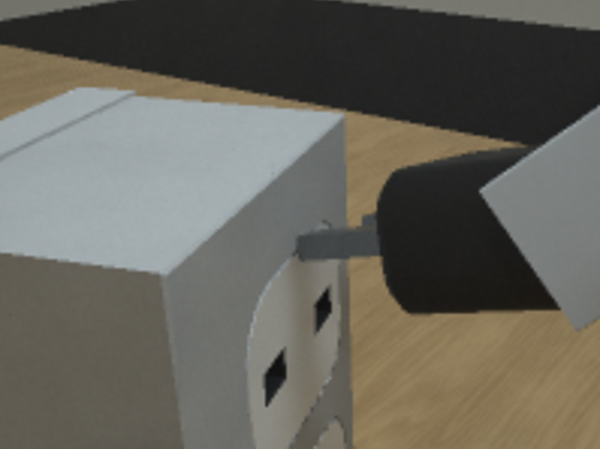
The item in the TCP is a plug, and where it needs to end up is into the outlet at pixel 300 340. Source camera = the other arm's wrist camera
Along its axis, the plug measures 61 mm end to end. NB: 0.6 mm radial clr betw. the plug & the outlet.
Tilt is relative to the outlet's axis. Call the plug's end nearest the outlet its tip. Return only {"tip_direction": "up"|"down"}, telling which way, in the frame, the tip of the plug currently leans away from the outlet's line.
{"tip_direction": "down"}
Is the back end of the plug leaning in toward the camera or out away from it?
toward
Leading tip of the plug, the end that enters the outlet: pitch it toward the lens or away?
Toward the lens
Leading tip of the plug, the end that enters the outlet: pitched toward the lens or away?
Away
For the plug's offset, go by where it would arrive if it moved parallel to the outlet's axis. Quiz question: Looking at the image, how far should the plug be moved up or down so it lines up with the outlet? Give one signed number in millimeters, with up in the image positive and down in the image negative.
-18.7 mm
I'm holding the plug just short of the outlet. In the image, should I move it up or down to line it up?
down
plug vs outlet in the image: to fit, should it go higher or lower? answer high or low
low
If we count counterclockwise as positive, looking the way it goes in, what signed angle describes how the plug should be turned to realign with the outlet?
14°
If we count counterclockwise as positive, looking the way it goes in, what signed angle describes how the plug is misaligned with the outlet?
-14°
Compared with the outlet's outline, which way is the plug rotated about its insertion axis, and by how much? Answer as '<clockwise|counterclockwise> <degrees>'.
clockwise 14
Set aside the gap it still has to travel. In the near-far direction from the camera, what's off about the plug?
It's too far from the camera.
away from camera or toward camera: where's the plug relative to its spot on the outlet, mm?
away from camera, 3.9 mm
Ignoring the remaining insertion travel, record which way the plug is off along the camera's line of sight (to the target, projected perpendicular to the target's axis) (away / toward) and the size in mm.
Away, 3.9 mm
